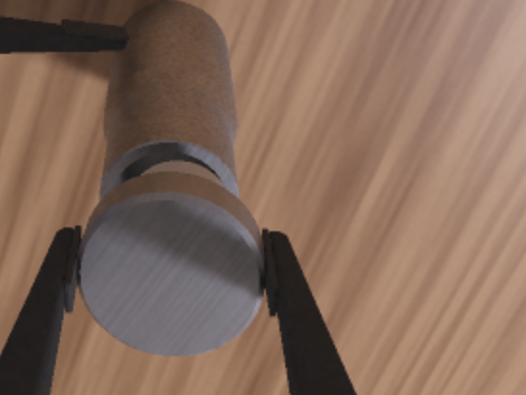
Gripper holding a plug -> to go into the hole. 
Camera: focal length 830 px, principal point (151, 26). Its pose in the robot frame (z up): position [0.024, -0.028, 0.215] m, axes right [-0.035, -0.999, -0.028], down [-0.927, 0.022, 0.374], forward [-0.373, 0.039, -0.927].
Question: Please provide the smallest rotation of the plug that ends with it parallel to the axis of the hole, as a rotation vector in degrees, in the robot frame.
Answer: [4, -5, 0]
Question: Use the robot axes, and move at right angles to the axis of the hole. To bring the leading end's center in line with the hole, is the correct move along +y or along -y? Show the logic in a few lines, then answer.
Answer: Move right ≈ -2.0 mm, along [-0.03, -1.00, 0.00]
Move to the far side ≈ 4.0 mm, along [-1.00, 0.03, 0.00]
y: -2.0 × -1.0 + 4.0 × 0.03 = 2.1 mm
Final answer: +y
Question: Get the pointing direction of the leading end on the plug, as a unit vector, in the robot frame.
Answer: [-0.08, -0.07, -0.99]
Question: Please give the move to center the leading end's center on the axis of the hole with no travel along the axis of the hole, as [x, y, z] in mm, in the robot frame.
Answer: [-3.9, 2.1, 0.0]
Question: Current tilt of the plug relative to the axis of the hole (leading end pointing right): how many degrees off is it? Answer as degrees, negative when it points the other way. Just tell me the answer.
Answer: 4
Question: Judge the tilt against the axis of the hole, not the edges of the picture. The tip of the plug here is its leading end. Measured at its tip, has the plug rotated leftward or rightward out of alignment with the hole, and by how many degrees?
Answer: Rightward, 4°
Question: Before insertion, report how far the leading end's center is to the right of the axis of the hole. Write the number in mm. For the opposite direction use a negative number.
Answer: 2.0
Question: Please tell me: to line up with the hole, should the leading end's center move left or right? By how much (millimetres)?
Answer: left, 2.0 mm
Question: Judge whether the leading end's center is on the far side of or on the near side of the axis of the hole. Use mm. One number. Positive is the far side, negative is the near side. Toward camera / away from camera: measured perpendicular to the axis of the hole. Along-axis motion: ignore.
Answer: -4.0
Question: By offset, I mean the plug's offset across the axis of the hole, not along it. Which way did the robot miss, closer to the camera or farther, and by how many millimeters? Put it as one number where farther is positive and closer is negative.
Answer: -4.0 mm
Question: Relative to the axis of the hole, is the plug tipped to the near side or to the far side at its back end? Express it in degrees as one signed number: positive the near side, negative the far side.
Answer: 4
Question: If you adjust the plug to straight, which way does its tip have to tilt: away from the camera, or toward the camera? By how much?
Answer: Toward the camera, 4 degrees
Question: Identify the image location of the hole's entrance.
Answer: (168, 202)
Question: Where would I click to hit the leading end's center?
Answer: (179, 207)
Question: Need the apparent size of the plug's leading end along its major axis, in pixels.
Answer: 102 px
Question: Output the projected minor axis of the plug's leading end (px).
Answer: 90 px
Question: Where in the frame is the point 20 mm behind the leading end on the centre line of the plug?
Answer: (170, 267)
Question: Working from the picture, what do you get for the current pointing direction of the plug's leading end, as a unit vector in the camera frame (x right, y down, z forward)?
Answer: [0.10, -0.30, 0.95]
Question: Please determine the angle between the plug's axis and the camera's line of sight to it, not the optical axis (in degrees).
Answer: 30°
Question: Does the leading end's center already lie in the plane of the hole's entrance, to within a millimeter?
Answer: no
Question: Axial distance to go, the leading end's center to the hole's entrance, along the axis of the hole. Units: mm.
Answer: 7.5 mm
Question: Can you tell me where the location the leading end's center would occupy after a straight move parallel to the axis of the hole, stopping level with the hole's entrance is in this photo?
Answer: (179, 185)
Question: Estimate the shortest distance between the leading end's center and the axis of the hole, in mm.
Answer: 4.4 mm
